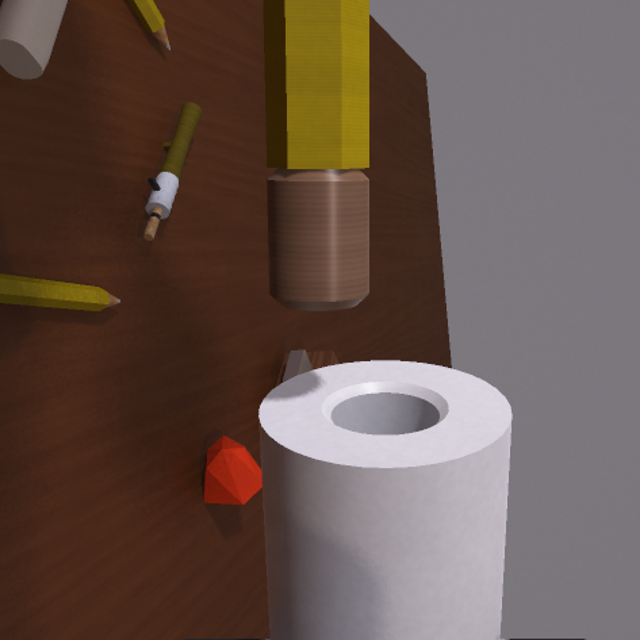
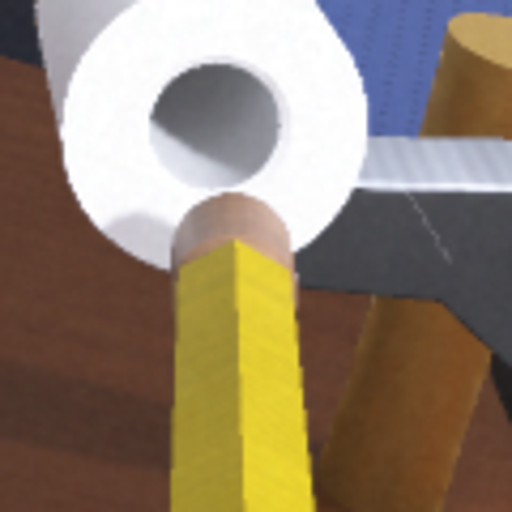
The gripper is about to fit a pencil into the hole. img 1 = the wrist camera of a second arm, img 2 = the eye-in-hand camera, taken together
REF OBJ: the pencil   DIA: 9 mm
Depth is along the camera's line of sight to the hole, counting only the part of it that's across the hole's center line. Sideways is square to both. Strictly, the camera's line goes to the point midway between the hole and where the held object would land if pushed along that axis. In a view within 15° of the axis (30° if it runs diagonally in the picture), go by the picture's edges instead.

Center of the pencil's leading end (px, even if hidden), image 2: [232, 245]
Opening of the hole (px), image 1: [385, 406]
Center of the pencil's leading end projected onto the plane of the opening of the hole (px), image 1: [322, 407]
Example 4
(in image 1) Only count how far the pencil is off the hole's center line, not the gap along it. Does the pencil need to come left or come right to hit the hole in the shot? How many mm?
Right, 6 mm
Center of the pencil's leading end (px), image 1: [319, 303]
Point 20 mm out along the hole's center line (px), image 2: [249, 208]
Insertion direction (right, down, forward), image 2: [-0.12, -0.25, 0.96]
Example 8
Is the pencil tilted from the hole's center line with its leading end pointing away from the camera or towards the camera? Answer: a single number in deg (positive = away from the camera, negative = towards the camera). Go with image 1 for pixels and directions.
-6
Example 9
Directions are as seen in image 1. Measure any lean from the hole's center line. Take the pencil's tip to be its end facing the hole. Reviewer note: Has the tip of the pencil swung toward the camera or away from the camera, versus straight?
The tip has swung 6° toward the camera.
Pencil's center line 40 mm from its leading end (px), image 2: [238, 455]
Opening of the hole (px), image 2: [215, 130]
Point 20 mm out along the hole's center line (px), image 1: [385, 196]
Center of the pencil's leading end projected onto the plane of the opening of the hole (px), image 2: [215, 204]
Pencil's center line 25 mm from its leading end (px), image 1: [316, 13]
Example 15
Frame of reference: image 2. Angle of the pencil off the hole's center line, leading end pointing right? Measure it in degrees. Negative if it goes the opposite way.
6
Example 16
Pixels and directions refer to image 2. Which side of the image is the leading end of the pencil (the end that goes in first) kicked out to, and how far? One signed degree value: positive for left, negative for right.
-6°
